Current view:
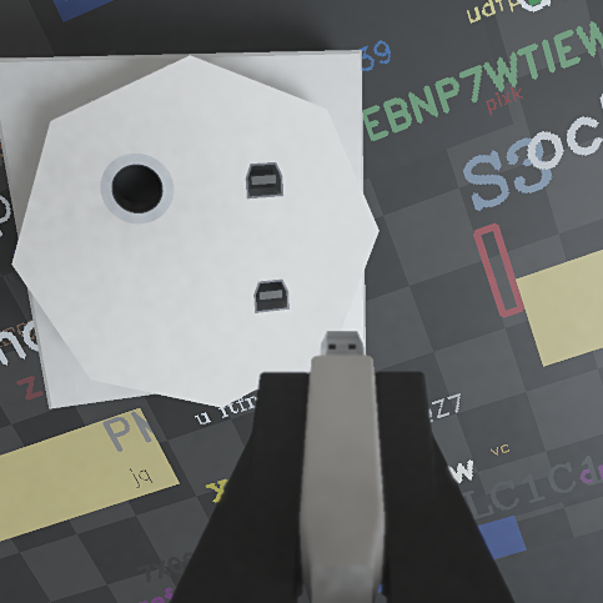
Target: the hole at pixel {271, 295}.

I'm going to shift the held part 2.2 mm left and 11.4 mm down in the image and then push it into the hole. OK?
No. Swing the held part's back end 15° right and 11° up in the image, pivoting on its tip. Then make that move, and push it straight in.

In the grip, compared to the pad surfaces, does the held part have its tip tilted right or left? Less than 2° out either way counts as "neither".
neither
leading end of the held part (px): (342, 346)
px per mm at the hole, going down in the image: 3.4
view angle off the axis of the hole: 21°
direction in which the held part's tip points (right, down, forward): [0.00, -0.48, 0.87]
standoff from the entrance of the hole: 66.0 mm
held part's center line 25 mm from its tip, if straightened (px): (385, 407)
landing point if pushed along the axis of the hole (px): (278, 256)
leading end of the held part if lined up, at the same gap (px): (330, 402)
